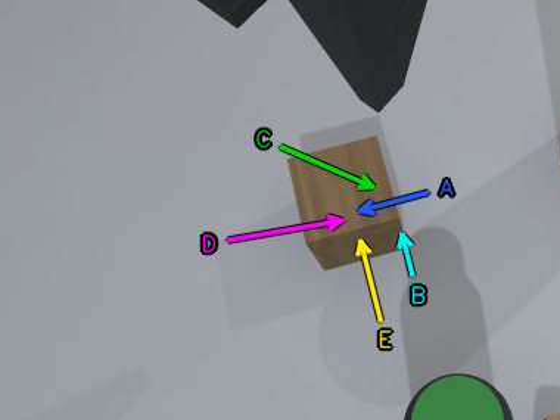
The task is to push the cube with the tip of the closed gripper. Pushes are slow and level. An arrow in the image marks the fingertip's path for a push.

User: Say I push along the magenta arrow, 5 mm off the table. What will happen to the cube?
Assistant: It slides along with almost no turn.
